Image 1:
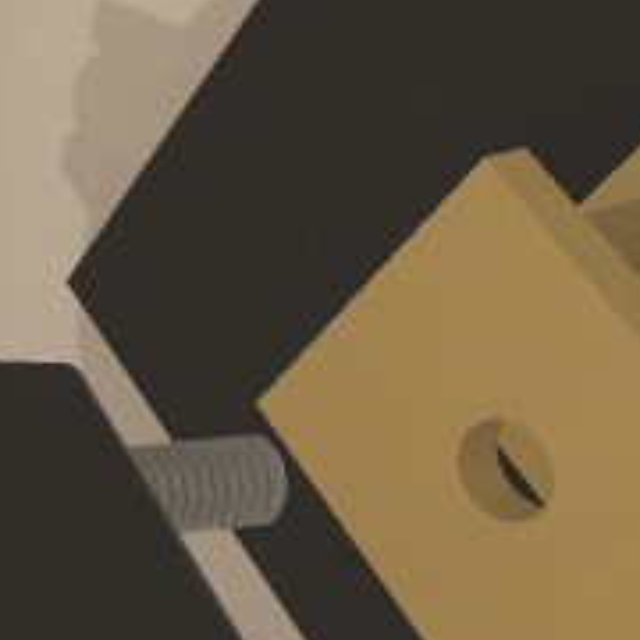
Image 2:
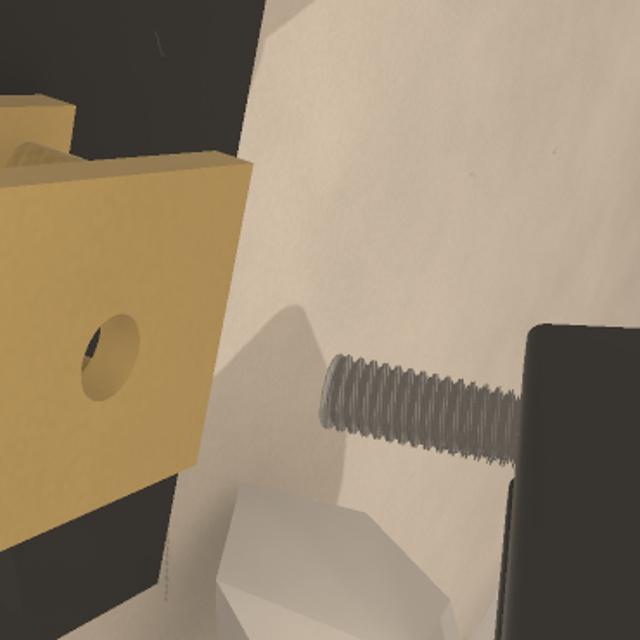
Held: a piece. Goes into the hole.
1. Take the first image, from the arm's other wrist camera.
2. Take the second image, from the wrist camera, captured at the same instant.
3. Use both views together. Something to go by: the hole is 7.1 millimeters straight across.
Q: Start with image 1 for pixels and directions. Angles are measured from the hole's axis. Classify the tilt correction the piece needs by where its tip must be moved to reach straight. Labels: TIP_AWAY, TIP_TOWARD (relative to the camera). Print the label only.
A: TIP_AWAY

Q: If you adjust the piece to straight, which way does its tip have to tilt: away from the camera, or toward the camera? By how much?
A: Away from the camera, 8 degrees

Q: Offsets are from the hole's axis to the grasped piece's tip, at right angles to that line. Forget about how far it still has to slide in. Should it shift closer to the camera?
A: Yes

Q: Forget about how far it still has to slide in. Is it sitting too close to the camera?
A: No

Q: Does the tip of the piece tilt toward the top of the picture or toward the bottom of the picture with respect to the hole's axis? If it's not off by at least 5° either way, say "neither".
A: down

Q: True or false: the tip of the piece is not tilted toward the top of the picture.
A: True

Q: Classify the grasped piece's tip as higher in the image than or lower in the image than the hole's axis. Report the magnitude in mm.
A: 4 mm higher

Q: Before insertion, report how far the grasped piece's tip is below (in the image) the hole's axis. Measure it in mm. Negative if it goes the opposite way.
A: -4
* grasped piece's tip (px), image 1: [260, 479]
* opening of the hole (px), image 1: [504, 470]
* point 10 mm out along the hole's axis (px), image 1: [396, 508]
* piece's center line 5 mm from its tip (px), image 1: [190, 486]
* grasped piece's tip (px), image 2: [330, 390]
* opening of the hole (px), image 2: [111, 357]
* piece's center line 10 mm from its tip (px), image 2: [459, 417]
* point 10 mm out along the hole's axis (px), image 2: [219, 401]
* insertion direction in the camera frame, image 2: [-0.88, -0.33, 0.35]
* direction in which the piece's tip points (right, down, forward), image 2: [-0.97, -0.20, 0.16]
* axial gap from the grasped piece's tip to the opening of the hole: 16 mm
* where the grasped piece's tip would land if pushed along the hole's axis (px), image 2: [155, 323]
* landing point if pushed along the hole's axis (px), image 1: [437, 422]

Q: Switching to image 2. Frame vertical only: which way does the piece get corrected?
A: Toward the bottom

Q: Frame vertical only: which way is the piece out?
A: Toward the top
